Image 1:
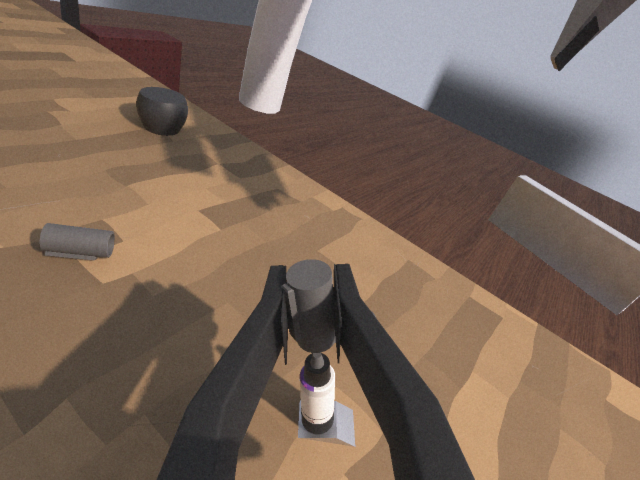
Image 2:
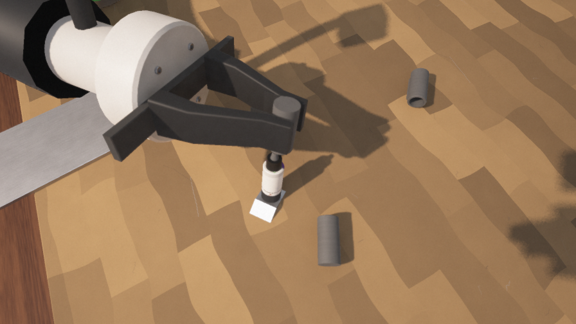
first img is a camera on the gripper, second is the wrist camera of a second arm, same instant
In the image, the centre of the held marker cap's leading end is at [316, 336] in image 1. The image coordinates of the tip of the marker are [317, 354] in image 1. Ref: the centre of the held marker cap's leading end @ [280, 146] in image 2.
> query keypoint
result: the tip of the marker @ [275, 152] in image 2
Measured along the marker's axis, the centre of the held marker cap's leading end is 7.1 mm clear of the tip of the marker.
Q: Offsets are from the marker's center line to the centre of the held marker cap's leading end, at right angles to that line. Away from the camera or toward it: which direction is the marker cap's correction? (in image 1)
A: Toward the camera.
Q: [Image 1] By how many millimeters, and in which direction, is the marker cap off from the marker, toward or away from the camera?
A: 4 mm away from the camera
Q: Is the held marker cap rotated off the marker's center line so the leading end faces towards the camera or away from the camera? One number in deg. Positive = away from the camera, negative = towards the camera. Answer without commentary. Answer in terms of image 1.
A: -0.3
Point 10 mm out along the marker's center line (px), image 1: [317, 339]
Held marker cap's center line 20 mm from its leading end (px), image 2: [284, 124]
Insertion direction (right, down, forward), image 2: [-0.10, 0.66, 0.74]
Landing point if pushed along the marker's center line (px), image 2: [279, 153]
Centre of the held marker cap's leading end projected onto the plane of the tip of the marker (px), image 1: [316, 347]
